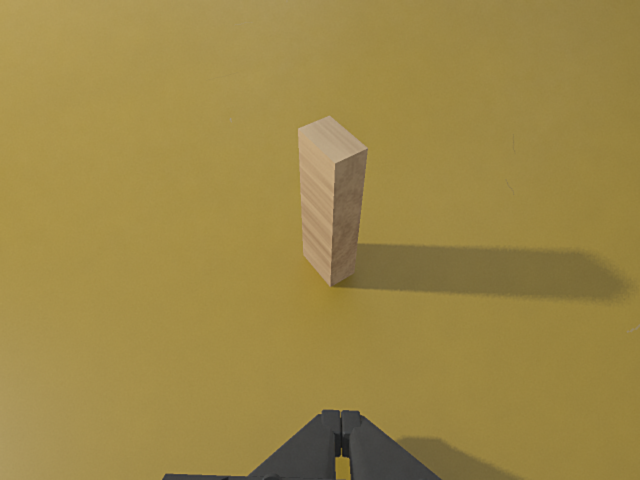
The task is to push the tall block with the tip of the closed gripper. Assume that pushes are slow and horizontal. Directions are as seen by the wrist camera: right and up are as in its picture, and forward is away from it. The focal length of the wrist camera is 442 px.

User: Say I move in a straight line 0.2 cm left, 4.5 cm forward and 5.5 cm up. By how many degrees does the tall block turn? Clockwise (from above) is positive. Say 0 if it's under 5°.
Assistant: 0

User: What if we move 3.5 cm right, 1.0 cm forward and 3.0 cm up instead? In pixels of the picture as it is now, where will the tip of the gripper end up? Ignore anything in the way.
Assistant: [435, 327]
